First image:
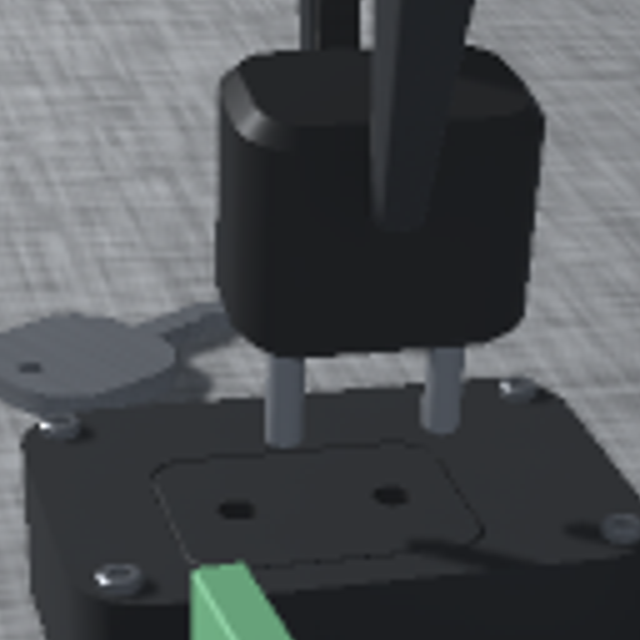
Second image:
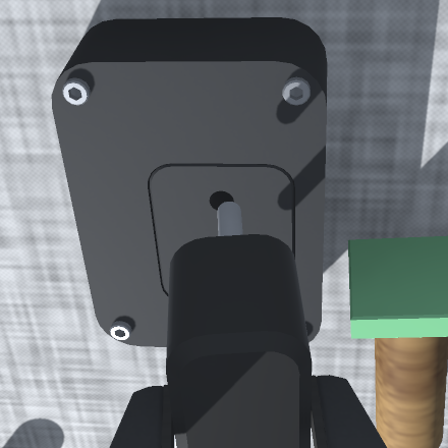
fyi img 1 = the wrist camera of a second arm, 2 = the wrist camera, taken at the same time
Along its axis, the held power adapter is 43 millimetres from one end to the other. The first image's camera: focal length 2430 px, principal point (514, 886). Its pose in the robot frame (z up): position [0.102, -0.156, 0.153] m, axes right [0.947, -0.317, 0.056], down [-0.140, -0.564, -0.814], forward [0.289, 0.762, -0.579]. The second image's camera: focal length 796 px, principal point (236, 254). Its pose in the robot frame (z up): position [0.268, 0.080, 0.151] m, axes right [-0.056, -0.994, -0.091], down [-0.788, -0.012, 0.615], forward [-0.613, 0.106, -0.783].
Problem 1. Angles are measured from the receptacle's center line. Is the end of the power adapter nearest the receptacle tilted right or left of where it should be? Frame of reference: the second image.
left

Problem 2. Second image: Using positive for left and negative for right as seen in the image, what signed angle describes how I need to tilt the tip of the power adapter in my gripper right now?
-7.5°

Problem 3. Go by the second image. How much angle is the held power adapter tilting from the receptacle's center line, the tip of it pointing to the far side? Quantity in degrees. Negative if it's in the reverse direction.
1.3
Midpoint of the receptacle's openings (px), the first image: (315, 503)
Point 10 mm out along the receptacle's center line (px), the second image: (219, 269)
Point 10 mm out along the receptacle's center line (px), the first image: (316, 425)
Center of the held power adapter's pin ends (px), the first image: (362, 433)

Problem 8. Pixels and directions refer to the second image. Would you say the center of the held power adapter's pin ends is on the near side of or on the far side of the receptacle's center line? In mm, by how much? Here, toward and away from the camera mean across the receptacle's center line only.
5 mm to the near side

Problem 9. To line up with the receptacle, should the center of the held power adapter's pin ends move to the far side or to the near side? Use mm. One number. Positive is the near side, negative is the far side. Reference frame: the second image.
-5
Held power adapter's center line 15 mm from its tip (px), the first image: (369, 319)
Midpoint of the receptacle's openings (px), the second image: (224, 239)
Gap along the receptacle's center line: 10 mm
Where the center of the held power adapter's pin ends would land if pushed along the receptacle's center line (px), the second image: (236, 220)
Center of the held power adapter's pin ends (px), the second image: (231, 250)

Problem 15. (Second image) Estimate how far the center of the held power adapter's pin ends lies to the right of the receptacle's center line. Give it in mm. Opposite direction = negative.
2

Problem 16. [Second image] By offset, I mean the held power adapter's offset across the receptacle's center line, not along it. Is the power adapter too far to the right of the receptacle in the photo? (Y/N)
Y
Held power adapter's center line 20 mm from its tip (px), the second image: (235, 320)
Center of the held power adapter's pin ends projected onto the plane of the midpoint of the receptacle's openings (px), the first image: (360, 509)

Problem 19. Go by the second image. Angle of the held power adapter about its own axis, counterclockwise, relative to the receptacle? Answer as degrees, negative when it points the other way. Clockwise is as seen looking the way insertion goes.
-0.1
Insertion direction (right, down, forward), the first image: [-0.06, 0.81, 0.58]

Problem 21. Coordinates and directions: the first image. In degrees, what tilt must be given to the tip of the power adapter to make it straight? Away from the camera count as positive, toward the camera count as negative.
-7.4°

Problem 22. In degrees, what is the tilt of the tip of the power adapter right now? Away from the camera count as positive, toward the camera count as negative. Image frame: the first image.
+7.4°
